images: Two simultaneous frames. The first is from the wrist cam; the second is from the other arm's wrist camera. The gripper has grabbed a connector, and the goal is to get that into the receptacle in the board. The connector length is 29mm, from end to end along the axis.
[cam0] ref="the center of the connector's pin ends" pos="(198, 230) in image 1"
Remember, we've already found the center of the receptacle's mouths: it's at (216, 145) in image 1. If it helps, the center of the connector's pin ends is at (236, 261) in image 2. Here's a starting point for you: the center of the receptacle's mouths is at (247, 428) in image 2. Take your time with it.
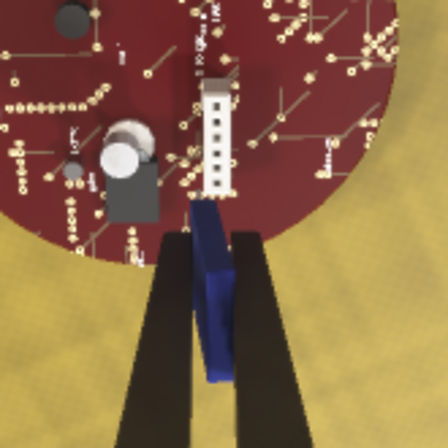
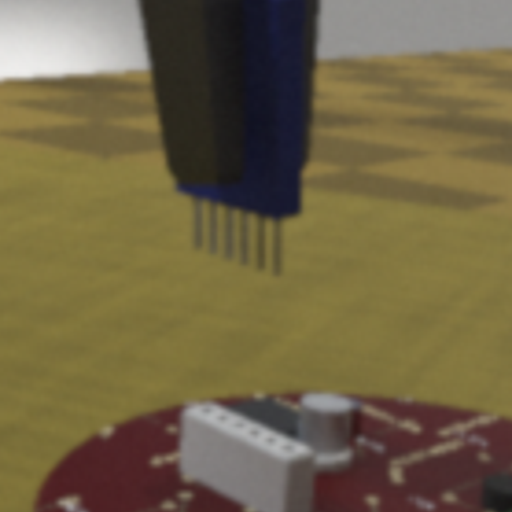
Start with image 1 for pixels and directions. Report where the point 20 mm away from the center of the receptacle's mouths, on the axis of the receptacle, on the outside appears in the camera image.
(218, 198)
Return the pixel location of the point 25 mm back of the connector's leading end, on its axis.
(217, 313)
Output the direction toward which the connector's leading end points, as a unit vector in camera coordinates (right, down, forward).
[-0.09, -0.41, 0.91]
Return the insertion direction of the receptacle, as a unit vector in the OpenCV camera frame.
[0.01, -0.42, 0.91]
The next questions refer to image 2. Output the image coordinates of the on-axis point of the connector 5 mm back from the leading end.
(235, 216)
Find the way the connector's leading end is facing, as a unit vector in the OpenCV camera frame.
[0.02, 0.93, 0.36]
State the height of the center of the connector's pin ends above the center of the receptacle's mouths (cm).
1.67 cm
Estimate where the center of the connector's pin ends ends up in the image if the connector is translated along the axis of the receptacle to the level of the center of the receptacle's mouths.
(225, 404)
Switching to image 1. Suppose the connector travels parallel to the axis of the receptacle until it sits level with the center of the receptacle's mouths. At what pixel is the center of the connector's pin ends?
(199, 185)
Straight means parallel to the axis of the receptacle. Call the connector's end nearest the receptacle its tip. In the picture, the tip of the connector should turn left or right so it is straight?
right
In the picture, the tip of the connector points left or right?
left
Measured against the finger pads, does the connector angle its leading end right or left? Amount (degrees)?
left, 6°
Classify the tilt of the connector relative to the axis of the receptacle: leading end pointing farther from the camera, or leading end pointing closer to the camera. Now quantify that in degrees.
0°
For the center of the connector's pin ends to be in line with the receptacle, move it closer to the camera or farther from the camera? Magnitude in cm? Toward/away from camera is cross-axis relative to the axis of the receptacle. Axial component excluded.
closer, 0.68 cm
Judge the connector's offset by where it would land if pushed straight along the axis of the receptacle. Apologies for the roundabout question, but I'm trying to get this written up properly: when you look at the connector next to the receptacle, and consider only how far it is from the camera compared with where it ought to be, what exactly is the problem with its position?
It's too far from the camera
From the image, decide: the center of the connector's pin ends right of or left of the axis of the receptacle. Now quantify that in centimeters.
left, 0.28 cm
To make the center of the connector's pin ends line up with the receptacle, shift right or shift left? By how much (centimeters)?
right, 0.28 cm
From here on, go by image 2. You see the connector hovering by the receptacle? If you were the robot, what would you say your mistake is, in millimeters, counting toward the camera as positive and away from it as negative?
-6.8 mm
